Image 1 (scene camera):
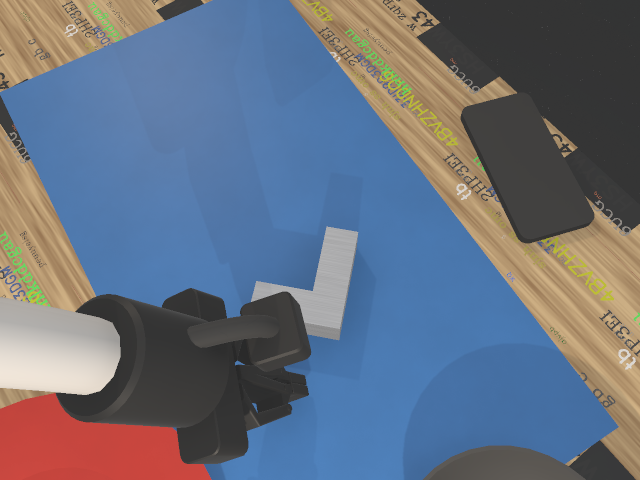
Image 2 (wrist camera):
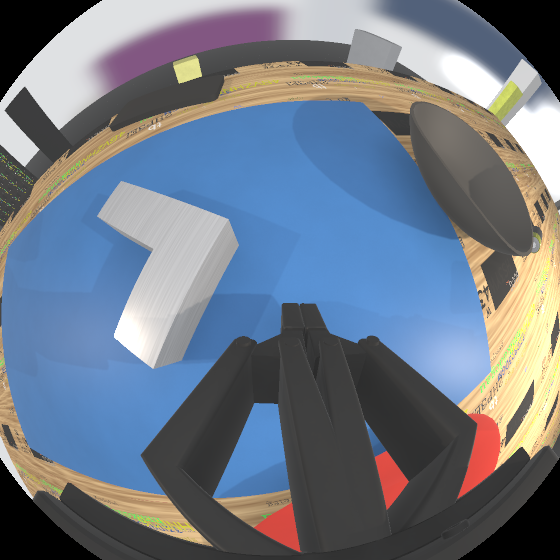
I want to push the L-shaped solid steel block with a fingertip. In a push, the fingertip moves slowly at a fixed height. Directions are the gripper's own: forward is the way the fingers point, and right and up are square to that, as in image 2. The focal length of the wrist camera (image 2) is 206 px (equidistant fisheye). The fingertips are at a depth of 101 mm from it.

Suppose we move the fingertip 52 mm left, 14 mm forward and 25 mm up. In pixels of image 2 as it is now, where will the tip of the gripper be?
[201, 269]

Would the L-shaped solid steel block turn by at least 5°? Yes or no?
No

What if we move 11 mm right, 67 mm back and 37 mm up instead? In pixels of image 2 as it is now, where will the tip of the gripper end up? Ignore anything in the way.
[418, 322]

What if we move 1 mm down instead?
[297, 328]
